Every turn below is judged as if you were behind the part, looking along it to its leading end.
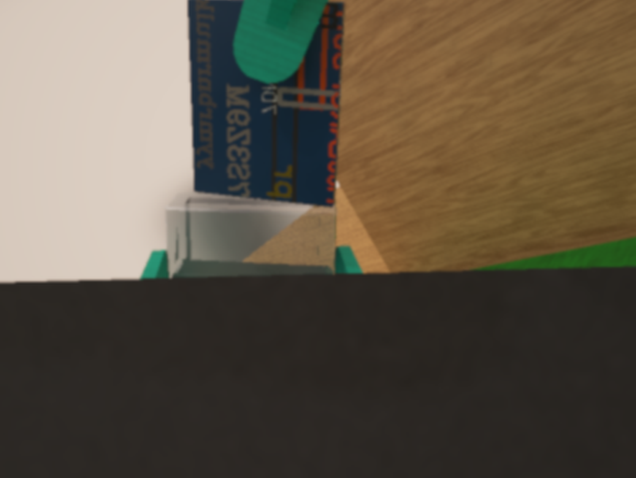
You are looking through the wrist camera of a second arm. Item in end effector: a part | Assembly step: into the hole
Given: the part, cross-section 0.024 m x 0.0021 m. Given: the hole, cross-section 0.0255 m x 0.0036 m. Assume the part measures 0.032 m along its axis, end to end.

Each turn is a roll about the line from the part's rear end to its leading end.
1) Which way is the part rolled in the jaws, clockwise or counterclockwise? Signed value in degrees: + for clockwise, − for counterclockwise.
9
